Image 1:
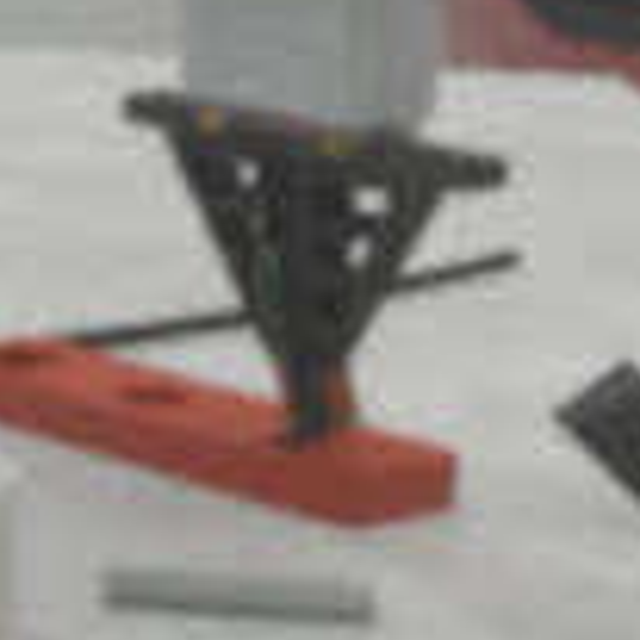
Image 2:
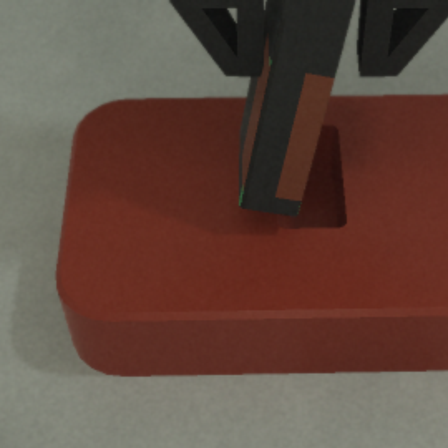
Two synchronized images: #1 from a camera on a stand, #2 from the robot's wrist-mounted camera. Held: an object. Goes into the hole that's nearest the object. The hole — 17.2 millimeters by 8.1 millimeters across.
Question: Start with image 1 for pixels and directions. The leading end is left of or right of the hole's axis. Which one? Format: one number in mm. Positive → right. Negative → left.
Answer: 5
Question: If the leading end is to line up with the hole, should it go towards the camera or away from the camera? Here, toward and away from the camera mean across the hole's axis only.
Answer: away
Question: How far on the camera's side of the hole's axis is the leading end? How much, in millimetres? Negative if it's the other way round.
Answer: 2
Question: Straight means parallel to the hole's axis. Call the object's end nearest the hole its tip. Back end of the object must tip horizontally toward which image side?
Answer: Right
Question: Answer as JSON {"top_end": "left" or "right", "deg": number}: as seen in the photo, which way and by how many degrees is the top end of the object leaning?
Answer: {"top_end": "left", "deg": 16}
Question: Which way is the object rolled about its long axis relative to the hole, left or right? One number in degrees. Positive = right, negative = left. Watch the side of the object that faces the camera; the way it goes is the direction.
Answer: -1
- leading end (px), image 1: [325, 431]
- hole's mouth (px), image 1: [300, 437]
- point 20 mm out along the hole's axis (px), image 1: [306, 342]
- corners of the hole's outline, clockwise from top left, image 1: [257, 439], [314, 428], [343, 436], [286, 447]
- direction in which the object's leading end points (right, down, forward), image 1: [0.21, 0.96, 0.18]
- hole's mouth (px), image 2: [309, 174]
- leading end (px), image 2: [266, 173]
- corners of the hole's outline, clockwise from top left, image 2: [273, 125], [338, 124], [347, 227], [277, 228]
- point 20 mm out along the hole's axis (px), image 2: [317, 29]
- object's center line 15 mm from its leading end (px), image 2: [295, 53]
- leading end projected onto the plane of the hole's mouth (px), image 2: [266, 187]
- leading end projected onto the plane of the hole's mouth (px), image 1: [325, 441]
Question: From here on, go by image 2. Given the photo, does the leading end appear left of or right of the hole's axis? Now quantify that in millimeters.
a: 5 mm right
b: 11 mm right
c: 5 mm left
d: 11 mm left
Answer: c
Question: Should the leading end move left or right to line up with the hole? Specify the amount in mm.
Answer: right, 5 mm
